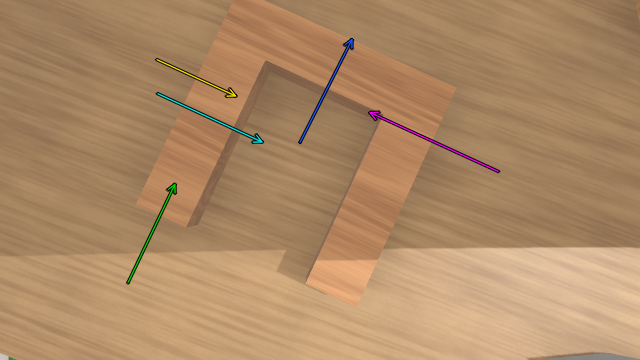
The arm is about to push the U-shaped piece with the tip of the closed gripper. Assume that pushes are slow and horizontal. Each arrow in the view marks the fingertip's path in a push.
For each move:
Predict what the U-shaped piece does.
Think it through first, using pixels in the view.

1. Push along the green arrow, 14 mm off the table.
Center of mass: (305, 130)
Path: (127, 282) to (174, 184)
Looking along the push, its line passes 53 mm left of the center of mass.
Pushing on the left turns it clockwise.
Answer: It slides, and turns clockwise by about 10° (seen from above).
